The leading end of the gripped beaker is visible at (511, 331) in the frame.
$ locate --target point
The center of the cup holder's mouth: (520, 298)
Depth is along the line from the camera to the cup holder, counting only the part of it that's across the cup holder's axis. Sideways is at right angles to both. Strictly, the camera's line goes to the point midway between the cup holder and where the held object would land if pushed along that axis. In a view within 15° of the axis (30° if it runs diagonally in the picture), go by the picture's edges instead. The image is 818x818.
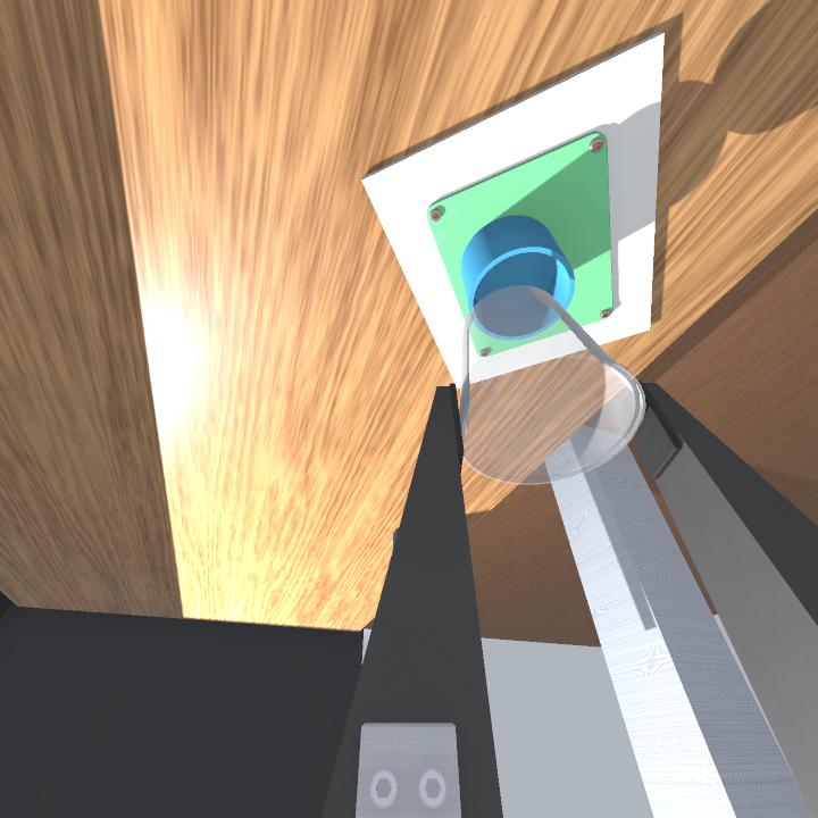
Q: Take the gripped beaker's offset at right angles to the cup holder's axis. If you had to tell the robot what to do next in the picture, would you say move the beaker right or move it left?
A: I'd say move it right.
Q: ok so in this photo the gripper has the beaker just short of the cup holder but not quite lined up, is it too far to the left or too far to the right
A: too far to the left
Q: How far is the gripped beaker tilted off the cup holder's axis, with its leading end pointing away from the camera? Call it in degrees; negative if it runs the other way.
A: 4
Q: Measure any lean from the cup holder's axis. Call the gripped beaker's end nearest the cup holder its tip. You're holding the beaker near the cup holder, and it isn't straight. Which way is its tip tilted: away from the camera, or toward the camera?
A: away
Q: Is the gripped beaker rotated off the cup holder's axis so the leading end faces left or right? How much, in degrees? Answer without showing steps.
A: 1 degree left
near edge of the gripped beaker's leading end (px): (495, 290)
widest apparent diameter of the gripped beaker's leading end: 103 px
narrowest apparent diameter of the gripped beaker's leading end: 81 px
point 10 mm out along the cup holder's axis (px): (524, 308)
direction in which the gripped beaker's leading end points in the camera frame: [0.00, -0.69, 0.73]
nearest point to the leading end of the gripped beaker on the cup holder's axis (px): (532, 328)
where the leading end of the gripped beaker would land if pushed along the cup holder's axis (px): (501, 301)
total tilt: 4 degrees
